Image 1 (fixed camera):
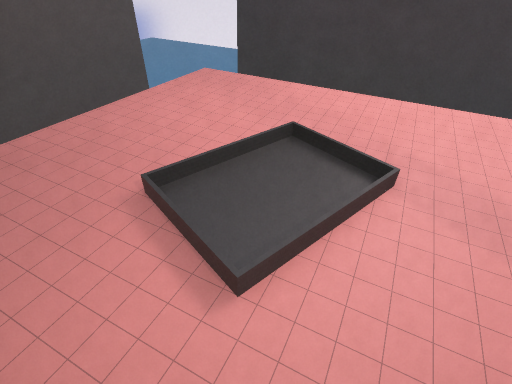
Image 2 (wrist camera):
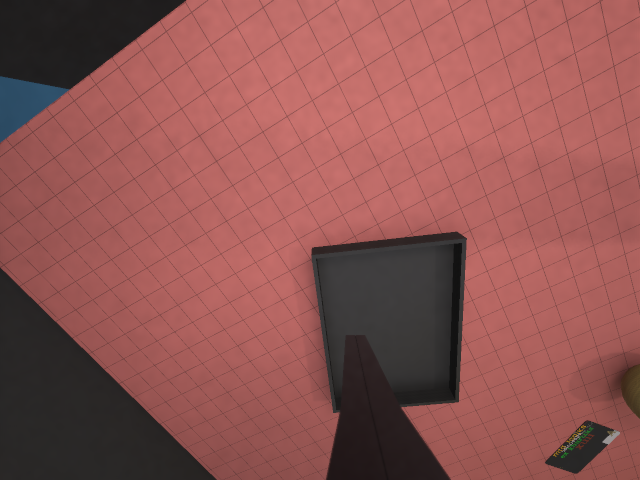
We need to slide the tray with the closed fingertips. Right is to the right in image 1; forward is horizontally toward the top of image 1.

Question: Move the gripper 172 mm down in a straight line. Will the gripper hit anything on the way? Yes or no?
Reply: No
